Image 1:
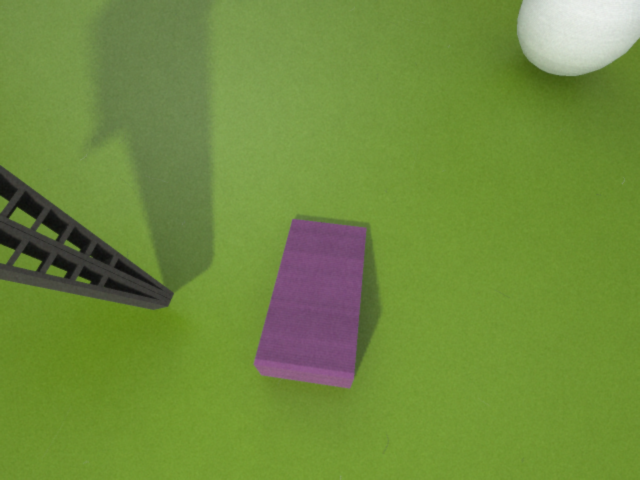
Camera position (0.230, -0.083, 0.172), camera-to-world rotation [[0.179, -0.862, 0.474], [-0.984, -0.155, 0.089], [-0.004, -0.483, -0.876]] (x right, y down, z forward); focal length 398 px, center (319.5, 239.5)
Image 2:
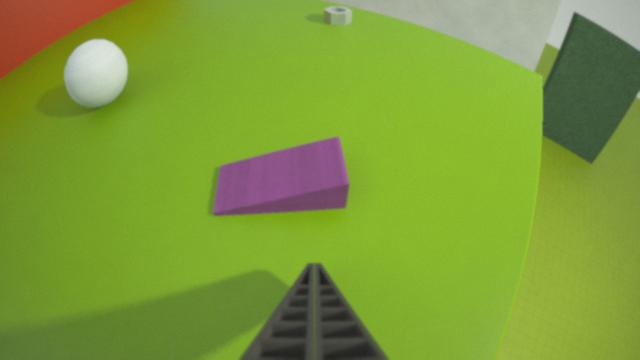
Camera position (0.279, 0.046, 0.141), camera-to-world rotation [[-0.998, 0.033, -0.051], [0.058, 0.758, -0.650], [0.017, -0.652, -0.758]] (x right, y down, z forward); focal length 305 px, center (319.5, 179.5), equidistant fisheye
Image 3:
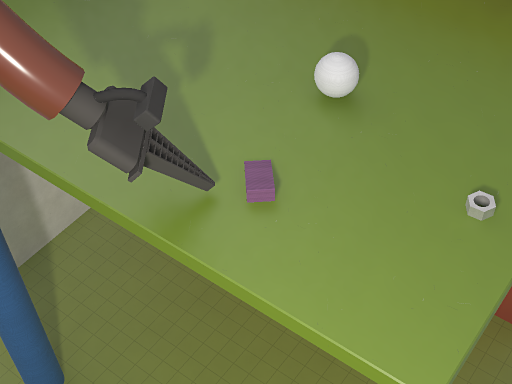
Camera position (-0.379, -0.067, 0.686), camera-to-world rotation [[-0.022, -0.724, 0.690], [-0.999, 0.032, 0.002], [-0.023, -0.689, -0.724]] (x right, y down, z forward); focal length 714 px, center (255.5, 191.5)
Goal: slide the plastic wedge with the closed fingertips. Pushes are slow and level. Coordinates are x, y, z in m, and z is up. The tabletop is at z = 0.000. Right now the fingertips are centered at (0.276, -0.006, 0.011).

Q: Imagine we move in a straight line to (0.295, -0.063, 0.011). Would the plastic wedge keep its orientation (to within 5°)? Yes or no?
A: No

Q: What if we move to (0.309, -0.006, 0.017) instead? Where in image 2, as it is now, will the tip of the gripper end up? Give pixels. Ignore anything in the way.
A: (238, 275)

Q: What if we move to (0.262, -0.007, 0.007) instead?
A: (343, 279)

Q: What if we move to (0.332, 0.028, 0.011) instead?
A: (187, 349)
